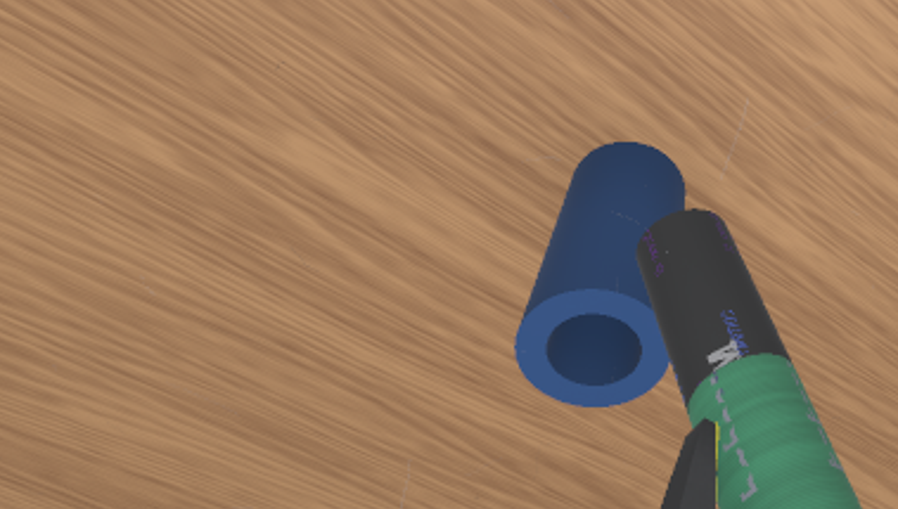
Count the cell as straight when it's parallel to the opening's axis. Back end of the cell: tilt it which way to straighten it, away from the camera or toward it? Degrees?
Toward the camera, 6°

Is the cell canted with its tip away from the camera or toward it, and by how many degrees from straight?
Tip toward the camera, 6°

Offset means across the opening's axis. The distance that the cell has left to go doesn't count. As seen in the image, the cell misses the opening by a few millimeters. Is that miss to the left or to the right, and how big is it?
To the right, 14.1 mm

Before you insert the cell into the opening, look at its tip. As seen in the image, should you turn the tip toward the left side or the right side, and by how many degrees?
The right side, 19 degrees

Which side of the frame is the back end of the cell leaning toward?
Right

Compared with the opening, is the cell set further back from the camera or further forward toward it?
Further forward
